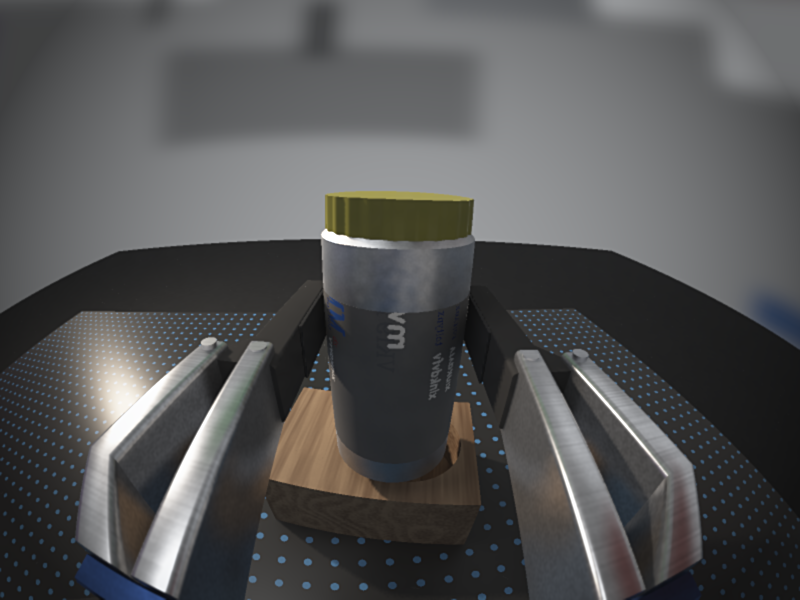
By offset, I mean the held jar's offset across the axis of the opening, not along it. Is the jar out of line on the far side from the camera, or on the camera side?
On the camera side, 9.4 mm.

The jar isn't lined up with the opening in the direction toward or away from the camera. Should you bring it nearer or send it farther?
Farther

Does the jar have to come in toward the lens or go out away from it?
out

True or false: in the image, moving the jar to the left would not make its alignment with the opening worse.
False
